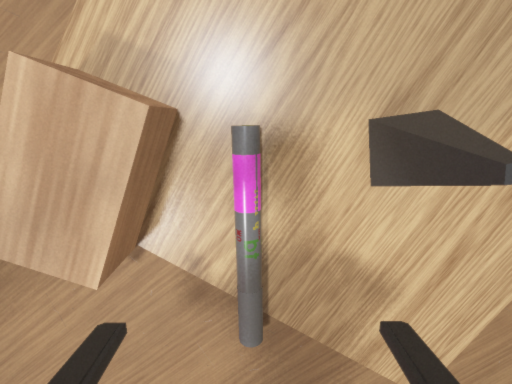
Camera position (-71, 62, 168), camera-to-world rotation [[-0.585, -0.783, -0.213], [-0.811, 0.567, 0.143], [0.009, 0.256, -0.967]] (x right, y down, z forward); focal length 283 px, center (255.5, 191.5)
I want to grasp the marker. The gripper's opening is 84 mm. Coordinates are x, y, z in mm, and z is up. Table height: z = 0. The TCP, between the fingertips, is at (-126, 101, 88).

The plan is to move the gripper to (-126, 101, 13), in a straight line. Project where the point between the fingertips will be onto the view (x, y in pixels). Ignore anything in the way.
(253, 235)

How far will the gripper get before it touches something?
All the way
